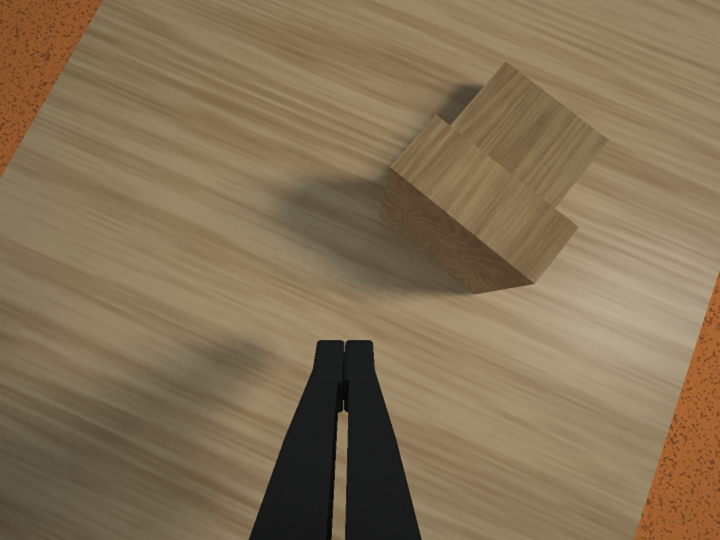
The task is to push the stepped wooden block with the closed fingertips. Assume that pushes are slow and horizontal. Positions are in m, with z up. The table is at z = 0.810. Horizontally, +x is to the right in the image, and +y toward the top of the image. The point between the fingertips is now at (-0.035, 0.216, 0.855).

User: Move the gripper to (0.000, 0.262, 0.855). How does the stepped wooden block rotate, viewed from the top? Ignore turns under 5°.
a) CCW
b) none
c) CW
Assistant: b
